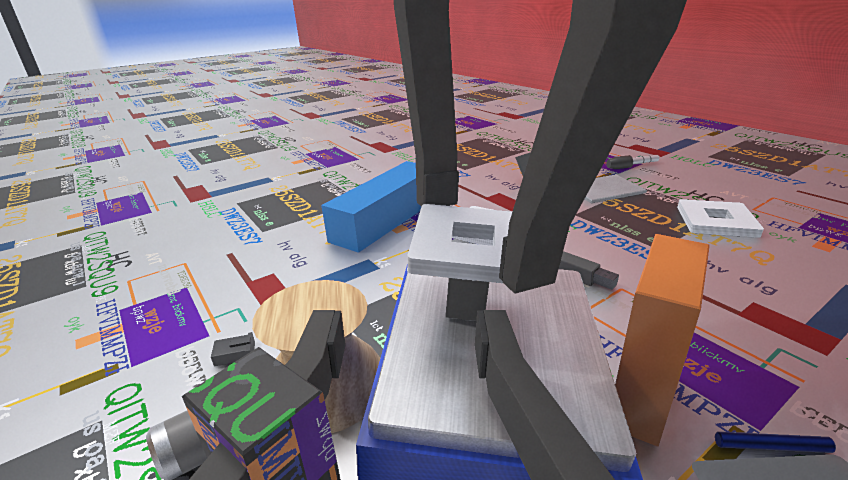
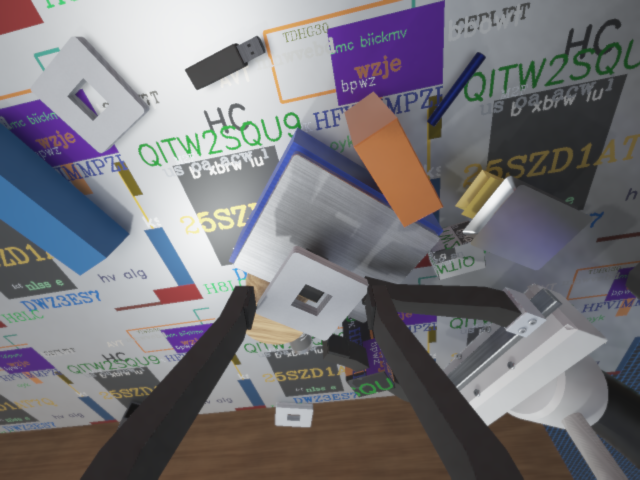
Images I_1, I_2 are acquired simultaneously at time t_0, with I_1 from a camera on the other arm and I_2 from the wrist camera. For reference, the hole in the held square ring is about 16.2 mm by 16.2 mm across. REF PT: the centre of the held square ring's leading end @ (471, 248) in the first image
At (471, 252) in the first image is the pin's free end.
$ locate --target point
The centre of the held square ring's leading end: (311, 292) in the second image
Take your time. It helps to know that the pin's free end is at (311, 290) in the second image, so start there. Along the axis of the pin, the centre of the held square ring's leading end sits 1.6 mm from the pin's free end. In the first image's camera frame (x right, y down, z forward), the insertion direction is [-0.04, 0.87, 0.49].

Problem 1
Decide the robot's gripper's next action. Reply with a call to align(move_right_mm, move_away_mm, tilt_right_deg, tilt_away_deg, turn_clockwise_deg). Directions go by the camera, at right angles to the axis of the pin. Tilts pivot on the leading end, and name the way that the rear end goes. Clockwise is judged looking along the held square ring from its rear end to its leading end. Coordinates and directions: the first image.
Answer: align(0.0, -0.1, 0, 0, 0)
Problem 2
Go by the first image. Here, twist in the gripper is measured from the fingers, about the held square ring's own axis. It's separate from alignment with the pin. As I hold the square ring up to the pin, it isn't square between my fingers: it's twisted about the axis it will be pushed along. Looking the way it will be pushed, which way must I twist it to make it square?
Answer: Counterclockwise
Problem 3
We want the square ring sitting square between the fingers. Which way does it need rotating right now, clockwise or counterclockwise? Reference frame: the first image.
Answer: It needs rotating counterclockwise, by 31.0°.
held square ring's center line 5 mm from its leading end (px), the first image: (473, 236)
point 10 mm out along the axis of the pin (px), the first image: (474, 229)
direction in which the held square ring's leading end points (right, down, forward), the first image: [-0.04, 0.87, 0.49]
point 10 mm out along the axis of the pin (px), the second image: (311, 303)
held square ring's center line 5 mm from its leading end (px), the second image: (311, 298)
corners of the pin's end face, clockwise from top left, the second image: (307, 278), (326, 287), (315, 302), (296, 293)
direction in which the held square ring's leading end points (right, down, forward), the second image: [-0.03, -0.50, 0.87]
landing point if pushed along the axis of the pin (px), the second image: (311, 290)
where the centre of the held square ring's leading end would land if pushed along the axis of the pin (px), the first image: (471, 251)
